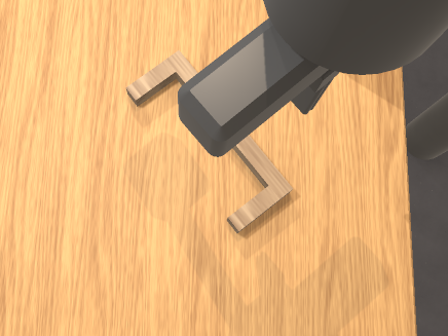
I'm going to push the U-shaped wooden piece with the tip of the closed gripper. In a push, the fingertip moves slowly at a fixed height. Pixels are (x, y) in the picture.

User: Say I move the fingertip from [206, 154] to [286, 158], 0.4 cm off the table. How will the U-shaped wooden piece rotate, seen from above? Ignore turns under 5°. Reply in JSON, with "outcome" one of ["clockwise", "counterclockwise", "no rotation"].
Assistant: {"outcome": "counterclockwise"}
